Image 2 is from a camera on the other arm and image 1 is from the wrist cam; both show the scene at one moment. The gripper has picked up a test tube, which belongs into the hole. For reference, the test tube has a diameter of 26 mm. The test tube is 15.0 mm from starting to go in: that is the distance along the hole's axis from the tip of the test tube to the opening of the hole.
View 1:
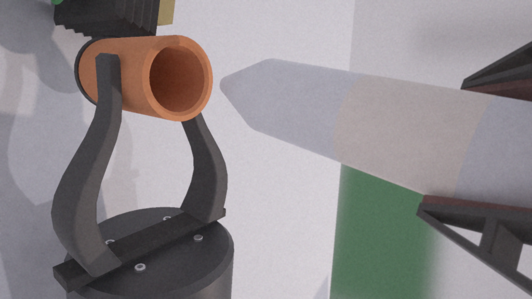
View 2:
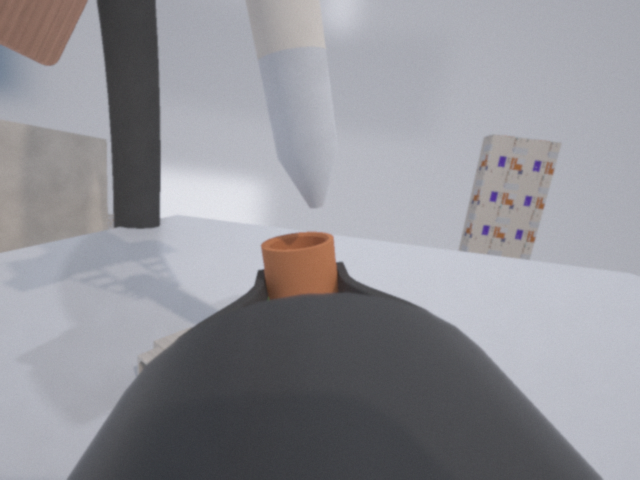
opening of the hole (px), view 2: (297, 240)
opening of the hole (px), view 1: (181, 79)
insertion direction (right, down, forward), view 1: [-0.78, -0.18, 0.60]
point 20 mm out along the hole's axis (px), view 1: (215, 82)
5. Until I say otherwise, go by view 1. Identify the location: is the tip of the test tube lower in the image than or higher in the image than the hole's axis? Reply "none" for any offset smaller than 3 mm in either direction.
none
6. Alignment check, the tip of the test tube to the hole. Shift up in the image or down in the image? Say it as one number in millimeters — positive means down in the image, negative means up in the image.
-0.4
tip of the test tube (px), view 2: (316, 206)
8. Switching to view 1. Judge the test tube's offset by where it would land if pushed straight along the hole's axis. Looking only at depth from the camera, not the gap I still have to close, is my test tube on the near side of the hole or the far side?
It's on the far side.
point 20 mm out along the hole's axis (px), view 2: (292, 197)
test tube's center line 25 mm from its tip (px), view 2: (307, 149)
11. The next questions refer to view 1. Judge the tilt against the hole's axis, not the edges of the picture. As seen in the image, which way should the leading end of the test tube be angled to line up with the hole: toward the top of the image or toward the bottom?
bottom
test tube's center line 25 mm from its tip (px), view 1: (271, 97)
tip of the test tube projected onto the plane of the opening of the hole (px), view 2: (319, 238)
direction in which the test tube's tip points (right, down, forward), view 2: [0.15, 0.92, 0.36]
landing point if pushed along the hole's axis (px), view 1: (201, 82)
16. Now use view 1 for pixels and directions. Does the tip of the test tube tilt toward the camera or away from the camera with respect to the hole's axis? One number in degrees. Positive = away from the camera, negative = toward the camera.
3.6
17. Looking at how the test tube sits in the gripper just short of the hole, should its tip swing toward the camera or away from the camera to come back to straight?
Its tip should swing 3.6° toward the camera.
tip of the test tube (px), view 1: (225, 84)
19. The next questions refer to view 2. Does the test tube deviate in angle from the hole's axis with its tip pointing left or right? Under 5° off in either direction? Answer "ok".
ok
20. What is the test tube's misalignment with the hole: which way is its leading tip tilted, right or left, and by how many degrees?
Right, 4.0 degrees
